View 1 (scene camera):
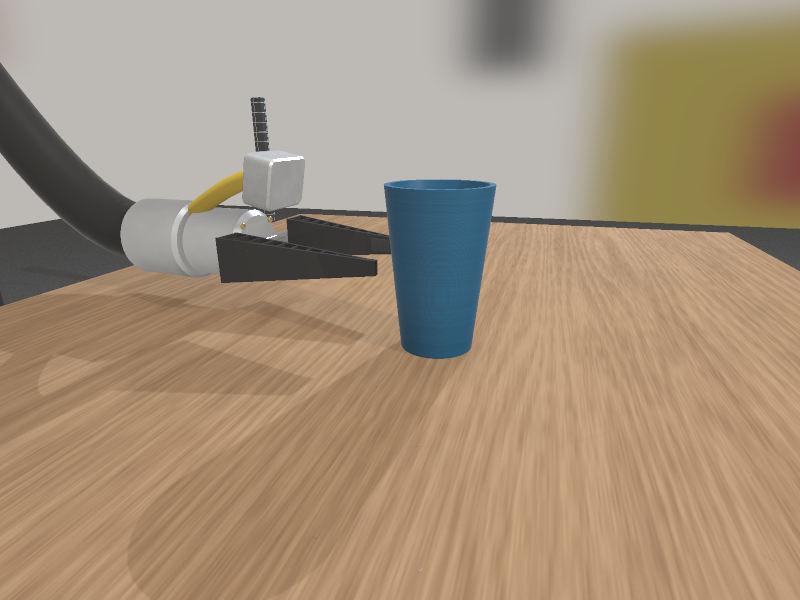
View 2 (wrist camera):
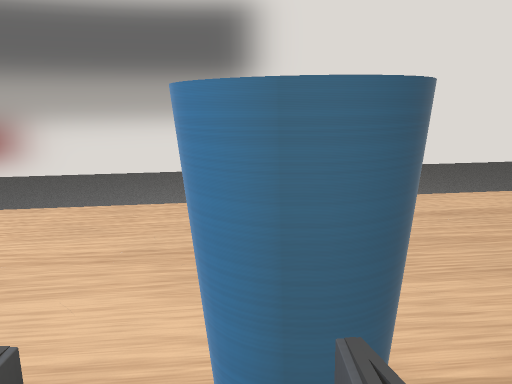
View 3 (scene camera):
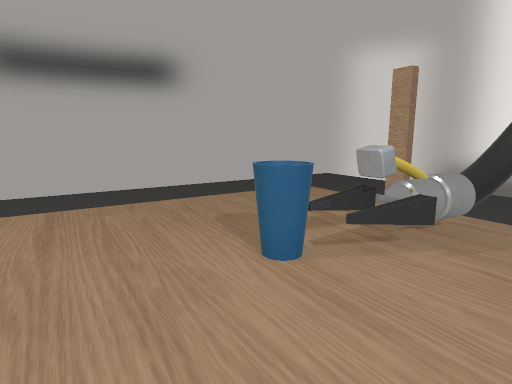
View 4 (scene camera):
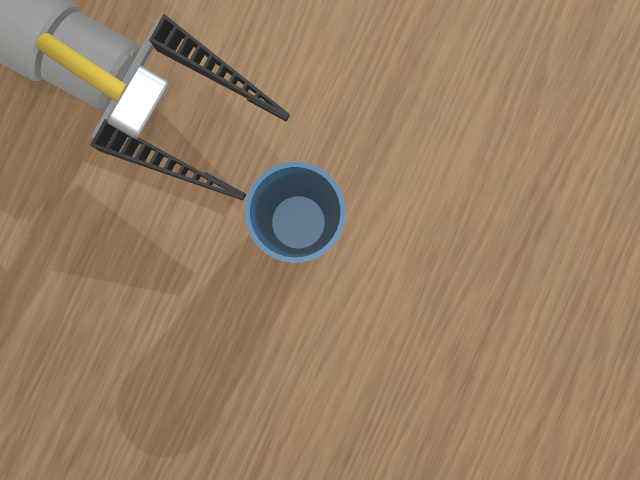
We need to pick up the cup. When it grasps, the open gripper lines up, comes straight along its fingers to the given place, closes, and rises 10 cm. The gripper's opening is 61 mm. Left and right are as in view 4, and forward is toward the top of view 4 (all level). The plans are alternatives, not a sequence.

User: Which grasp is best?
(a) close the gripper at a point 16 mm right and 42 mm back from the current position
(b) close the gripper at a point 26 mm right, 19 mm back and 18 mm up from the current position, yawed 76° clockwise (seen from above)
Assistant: (a)

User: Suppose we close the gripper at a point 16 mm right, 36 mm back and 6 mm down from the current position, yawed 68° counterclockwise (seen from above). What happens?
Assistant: A finger hits the cup on the way in.

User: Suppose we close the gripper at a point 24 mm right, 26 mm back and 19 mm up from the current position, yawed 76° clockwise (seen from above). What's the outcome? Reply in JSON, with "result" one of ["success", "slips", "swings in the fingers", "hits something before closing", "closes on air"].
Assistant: {"result": "slips"}

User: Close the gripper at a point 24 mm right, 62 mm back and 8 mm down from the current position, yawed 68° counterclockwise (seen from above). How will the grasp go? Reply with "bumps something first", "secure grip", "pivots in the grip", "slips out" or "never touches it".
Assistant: bumps something first

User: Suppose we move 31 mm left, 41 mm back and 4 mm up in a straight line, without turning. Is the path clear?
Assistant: Yes.

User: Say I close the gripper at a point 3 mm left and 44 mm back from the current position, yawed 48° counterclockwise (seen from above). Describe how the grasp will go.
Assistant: A finger catches its edge, and pushes it aside.

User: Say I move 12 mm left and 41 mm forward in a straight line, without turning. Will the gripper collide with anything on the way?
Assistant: No

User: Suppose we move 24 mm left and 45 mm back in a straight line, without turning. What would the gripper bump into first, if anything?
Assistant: Nothing
